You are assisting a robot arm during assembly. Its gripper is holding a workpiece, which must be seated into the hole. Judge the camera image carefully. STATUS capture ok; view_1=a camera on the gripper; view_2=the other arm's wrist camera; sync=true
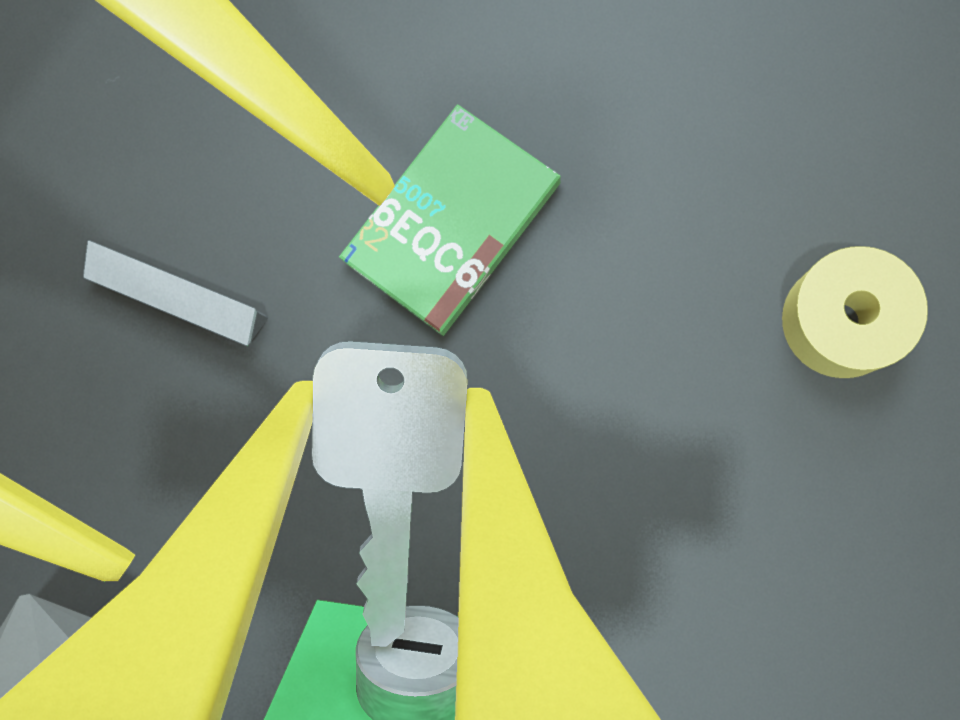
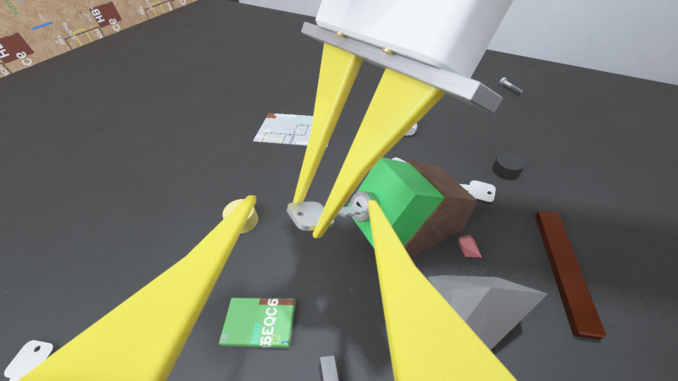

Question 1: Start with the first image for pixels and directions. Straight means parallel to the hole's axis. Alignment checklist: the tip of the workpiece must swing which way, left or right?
right

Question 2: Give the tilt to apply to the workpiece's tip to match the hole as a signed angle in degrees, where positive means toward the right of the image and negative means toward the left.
+2°

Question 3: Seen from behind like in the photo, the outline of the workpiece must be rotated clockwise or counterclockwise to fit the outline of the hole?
clockwise

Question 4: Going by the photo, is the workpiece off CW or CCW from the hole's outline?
It's off 8° CCW.

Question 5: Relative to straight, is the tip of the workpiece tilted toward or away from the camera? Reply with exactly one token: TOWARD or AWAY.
TOWARD

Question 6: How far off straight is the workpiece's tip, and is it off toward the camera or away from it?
7°, toward the camera

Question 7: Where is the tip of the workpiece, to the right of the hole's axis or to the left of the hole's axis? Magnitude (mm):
left, 6.1 mm

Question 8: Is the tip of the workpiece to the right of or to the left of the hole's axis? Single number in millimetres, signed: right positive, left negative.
-6.1
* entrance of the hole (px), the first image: [417, 646]
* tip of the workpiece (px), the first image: [379, 642]
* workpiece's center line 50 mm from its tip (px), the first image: [392, 350]
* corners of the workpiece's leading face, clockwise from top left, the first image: [372, 638], [387, 639], [386, 646], [371, 645]
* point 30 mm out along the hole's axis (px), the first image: [420, 495]
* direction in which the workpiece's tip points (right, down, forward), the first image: [-0.07, 0.94, 0.35]
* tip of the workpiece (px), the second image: [364, 210]
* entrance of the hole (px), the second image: [359, 206]
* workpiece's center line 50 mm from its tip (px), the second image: [293, 216]
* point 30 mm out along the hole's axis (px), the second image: [323, 205]
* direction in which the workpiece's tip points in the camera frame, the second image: [0.81, -0.03, 0.59]
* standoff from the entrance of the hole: 1.6 mm
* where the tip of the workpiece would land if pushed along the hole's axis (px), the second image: [366, 210]
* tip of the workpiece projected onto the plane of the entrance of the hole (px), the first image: [379, 649]
